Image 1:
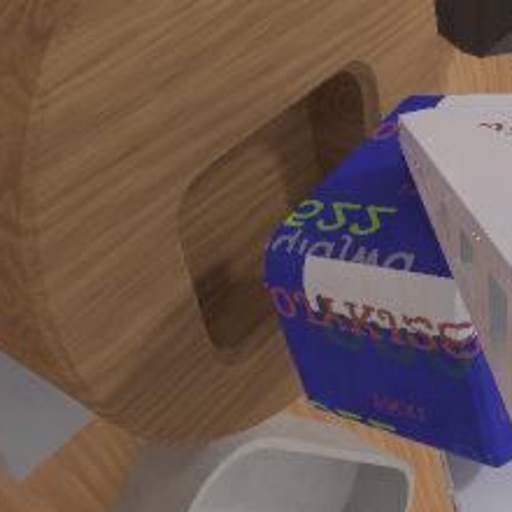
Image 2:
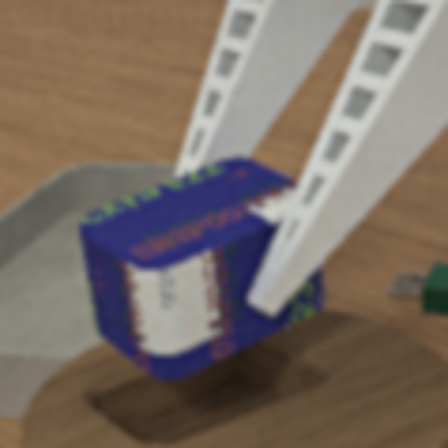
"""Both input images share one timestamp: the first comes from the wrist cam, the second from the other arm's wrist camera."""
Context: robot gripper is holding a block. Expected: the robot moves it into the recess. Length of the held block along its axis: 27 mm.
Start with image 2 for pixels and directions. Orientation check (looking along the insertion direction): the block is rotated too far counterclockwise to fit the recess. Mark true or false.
True
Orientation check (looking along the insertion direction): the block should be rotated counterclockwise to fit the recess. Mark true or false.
False
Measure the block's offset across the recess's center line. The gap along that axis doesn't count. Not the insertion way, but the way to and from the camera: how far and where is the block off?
1.9 mm too far from the camera
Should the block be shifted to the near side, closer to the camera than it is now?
Yes
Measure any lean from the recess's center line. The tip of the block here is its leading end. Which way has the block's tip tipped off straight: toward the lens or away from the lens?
Away from the lens, by 7.6°.
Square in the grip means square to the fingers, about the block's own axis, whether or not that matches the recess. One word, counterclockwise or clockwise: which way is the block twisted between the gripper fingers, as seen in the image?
counterclockwise
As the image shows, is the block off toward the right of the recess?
Yes
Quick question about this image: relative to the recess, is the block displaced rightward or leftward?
It's displaced rightward.
